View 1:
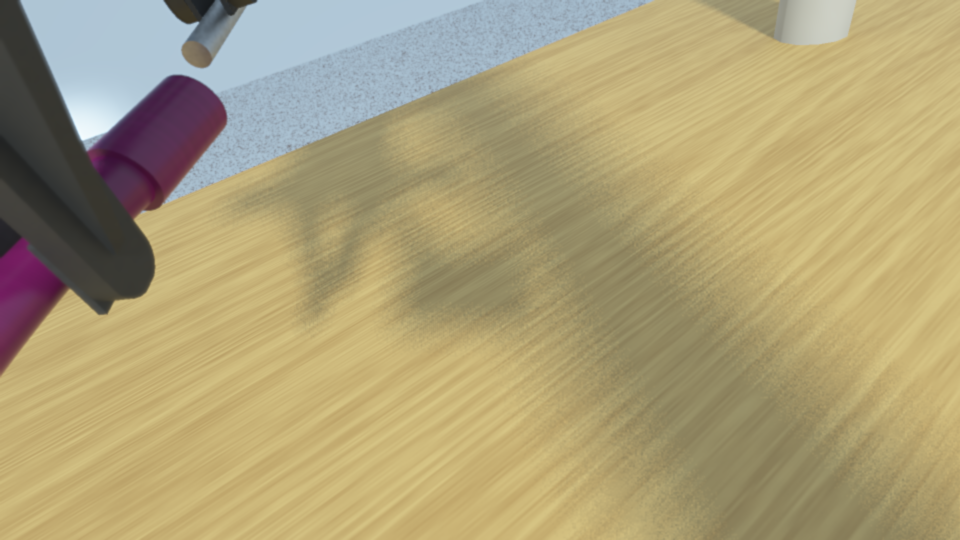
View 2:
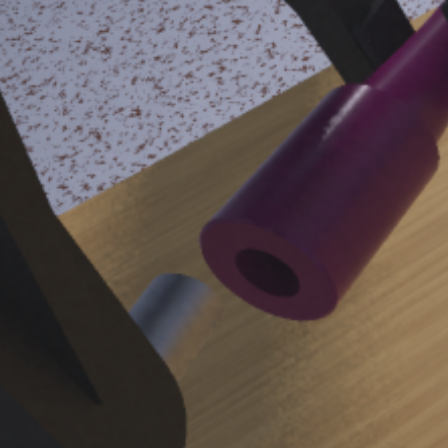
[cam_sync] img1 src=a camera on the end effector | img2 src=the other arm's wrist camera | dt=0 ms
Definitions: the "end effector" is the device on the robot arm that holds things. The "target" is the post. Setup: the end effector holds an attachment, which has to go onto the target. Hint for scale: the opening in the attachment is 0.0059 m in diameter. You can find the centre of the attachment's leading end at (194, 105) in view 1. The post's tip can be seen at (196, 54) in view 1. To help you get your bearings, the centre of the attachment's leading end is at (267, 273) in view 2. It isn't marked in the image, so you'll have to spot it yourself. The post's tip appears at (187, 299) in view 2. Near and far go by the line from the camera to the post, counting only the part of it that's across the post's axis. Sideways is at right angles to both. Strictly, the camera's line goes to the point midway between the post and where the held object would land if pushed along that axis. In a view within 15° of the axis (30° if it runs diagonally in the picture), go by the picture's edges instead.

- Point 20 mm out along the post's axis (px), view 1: (159, 109)
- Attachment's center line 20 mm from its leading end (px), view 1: (134, 169)
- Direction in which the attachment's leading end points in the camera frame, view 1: [0.14, -0.74, 0.65]
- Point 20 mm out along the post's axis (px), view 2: (276, 171)
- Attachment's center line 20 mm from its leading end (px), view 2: (367, 153)
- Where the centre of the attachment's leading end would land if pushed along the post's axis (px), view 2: (224, 343)
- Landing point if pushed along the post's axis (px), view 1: (210, 78)

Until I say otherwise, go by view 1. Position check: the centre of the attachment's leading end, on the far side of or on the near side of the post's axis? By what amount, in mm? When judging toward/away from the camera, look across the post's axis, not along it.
3 mm to the far side

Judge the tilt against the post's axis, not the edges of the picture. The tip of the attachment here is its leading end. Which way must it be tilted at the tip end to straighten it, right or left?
left

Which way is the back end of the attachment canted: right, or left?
It's canted left.

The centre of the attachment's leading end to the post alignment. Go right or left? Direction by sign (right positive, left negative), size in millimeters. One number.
-4

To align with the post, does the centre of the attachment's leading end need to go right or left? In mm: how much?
4 mm left

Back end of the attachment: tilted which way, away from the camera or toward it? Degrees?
Away from the camera, 8°

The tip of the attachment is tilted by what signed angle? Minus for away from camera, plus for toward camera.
+8°
